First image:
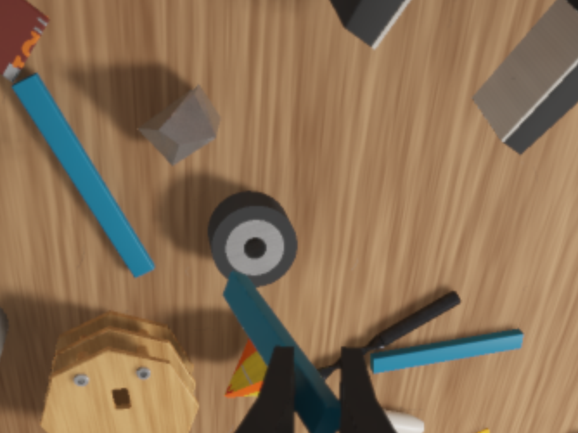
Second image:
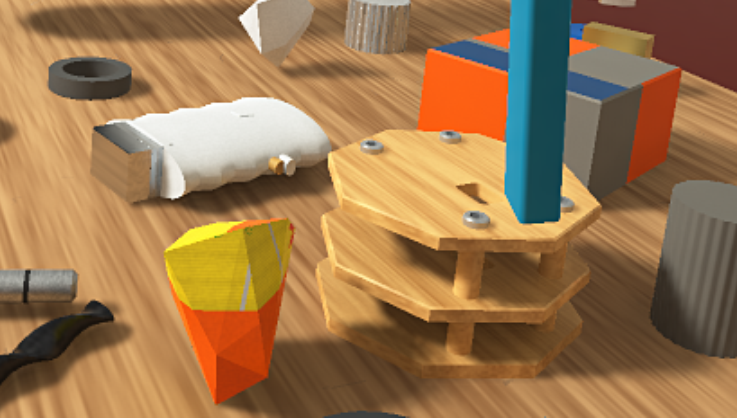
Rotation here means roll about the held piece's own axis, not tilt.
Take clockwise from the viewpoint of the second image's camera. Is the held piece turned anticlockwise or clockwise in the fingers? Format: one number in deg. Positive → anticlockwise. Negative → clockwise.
-25
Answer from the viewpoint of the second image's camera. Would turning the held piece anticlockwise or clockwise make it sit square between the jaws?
Anticlockwise
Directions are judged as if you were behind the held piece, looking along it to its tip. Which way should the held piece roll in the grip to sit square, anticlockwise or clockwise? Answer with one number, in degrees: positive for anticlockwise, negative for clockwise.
+25
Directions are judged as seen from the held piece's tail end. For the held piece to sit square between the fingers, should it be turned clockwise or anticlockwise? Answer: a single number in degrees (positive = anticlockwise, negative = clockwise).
+25
